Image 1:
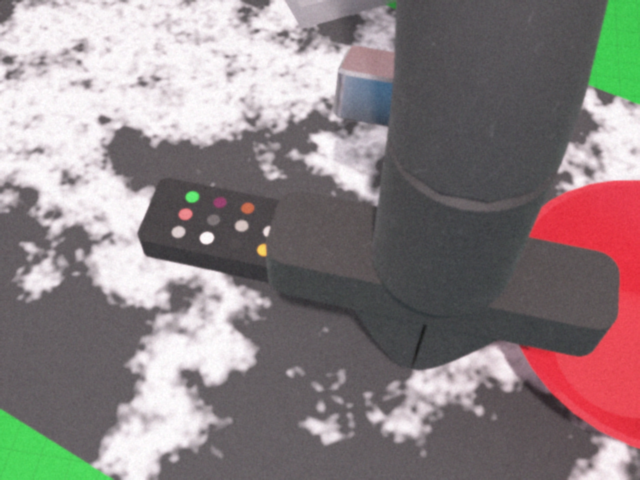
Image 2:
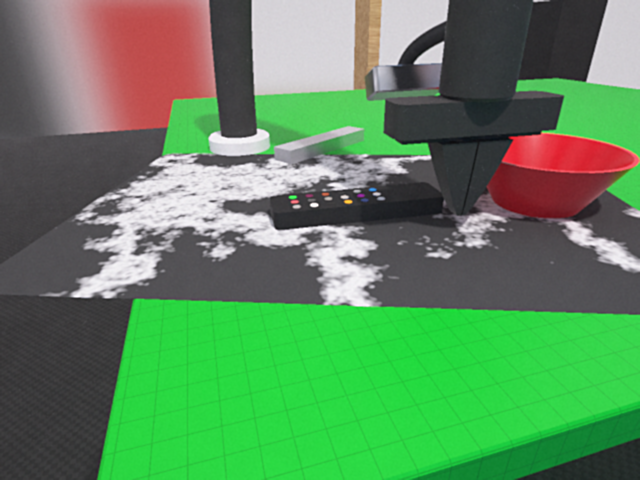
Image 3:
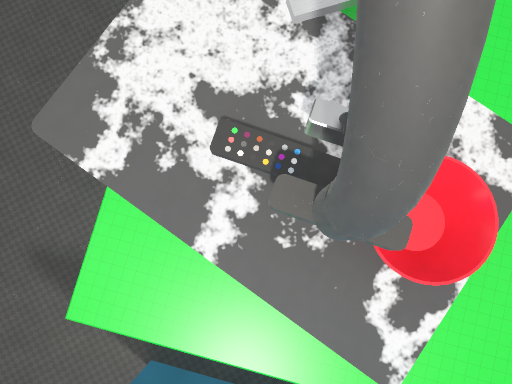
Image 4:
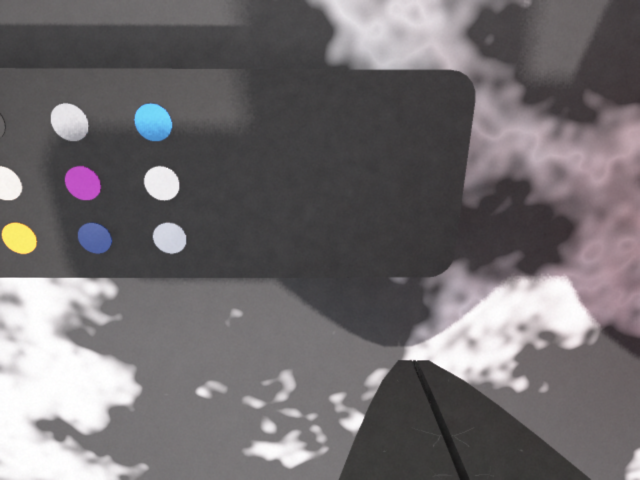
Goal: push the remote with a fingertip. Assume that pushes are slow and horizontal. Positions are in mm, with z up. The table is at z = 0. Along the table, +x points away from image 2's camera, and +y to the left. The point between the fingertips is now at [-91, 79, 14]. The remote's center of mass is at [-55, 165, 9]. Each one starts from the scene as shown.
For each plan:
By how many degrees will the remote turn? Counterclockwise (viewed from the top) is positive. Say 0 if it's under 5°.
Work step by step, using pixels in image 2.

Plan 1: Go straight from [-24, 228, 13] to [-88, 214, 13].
Center of mass: [356, 204]
Path: [292, 189] to [303, 214]
Looking along the push, its line passes 56 mm right of the center of mass.
Pushing on the right turns it counterclockwise.
Answer: 28

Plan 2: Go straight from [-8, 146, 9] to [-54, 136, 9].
Center of mass: [356, 204]
Path: [370, 186] to [386, 203]
Looking along the push, its line passes 28 mm left of the center of mass.
Pushing on the left turns it clockwise.
Answer: -21

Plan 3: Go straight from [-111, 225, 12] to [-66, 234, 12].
Center of mass: [356, 204]
Path: [290, 227] to [283, 206]
Looking along the push, its line passes 71 mm left of the center of mass.
Pushing on the left turns it clockwise.
Answer: -17

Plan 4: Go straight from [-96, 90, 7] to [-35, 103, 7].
Center of mass: [356, 204]
Path: [445, 222] to [415, 197]
Looking along the push, its line passes 64 mm right of the center of mass.
Pushing on the right turns it counterclockwise.
Answer: 20

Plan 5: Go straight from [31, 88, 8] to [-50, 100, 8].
Center of mass: [356, 204]
Path: [417, 175] to [422, 202]
Looking along the push, its line passes 63 mm left of the center of mass.
Pushing on the left turns it clockwise.
Answer: -20
